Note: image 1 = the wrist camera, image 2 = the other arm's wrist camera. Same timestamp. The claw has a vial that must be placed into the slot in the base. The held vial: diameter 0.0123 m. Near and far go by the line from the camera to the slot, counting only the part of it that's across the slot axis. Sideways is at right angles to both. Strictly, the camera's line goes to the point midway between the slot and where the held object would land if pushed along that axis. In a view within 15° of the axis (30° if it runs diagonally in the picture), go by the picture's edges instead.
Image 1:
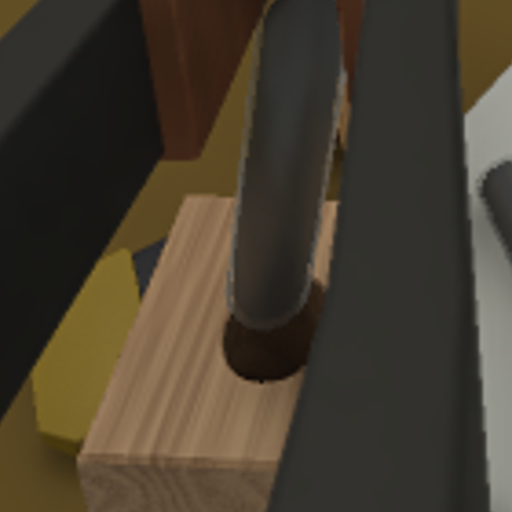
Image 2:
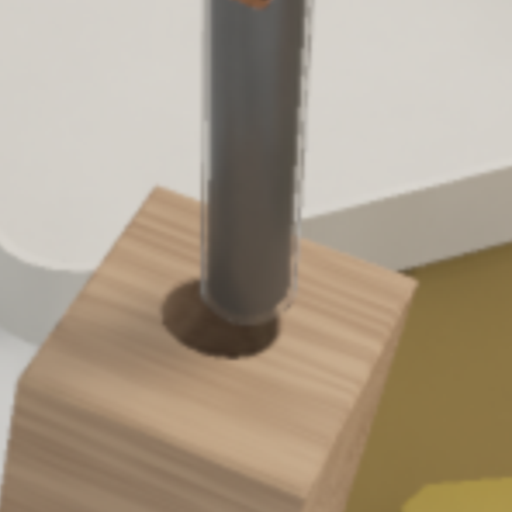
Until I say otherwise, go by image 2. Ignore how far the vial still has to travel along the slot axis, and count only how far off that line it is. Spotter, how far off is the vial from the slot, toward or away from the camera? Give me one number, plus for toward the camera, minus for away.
-1.2 mm
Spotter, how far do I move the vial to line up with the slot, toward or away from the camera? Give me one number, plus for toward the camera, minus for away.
+1.2 mm
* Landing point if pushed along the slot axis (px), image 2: (242, 315)
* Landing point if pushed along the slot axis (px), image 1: (271, 308)
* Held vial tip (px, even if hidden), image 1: (268, 288)
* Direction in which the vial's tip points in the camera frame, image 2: [0.13, 0.63, 0.77]
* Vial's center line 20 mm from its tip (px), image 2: (251, 188)
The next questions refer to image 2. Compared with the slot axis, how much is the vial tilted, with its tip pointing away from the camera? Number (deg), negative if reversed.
11
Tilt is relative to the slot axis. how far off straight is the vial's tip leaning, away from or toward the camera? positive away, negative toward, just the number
+11°
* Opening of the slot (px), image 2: (220, 316)
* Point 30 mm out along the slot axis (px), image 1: (256, 177)
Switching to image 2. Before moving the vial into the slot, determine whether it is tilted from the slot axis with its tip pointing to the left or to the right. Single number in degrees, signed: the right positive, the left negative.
8
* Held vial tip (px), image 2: (248, 291)
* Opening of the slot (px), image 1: (277, 325)
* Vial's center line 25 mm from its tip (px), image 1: (282, 185)
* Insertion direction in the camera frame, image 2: [-0.05, 0.74, 0.67]
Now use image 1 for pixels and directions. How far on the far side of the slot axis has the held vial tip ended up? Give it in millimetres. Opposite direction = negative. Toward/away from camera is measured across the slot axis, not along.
2.9
